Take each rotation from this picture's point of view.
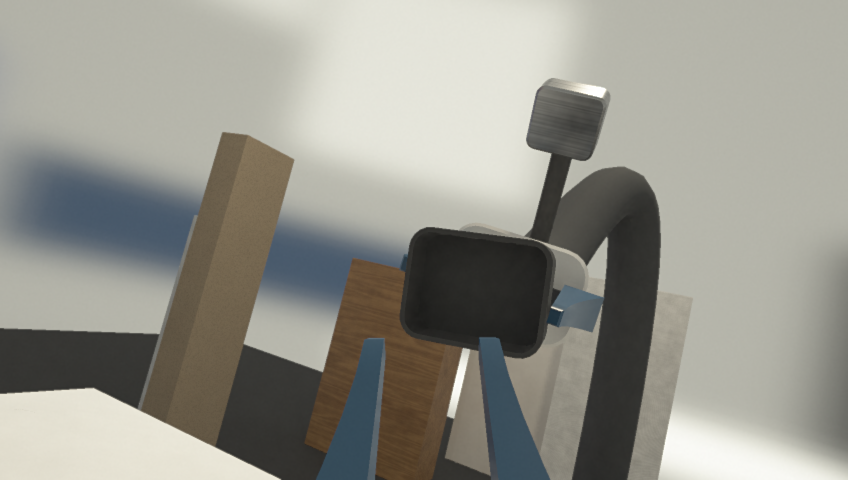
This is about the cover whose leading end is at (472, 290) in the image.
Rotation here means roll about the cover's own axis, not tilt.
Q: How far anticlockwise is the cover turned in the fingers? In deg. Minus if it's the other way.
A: +10
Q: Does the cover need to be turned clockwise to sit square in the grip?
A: Yes
